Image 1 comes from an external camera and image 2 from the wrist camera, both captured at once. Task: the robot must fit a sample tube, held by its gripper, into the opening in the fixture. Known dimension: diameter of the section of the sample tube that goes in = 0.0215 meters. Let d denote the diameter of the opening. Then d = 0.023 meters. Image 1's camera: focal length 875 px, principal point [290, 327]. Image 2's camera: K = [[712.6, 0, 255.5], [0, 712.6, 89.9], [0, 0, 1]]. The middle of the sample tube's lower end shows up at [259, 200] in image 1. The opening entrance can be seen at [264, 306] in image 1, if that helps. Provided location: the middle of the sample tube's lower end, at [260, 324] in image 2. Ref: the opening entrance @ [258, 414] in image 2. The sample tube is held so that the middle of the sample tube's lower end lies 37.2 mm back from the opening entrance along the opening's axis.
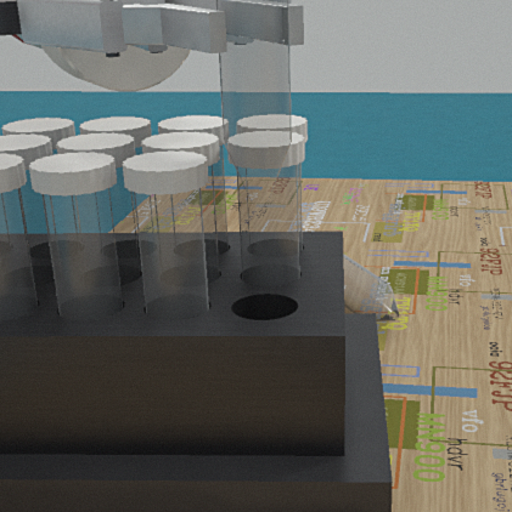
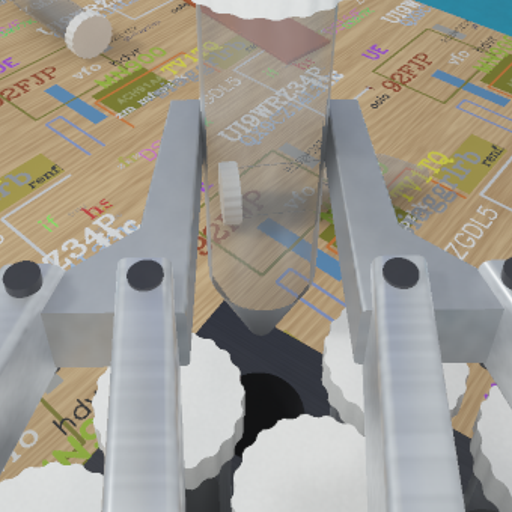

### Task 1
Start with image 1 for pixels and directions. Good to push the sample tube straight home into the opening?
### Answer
Yes. It's lined up and straight, so push it straight in.
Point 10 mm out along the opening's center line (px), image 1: [263, 279]
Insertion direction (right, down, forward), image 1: [0.02, 0.91, 0.42]
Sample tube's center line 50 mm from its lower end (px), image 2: [264, 149]
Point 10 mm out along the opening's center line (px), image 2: [259, 392]
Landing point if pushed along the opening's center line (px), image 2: [258, 416]
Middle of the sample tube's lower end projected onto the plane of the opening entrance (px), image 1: [264, 306]
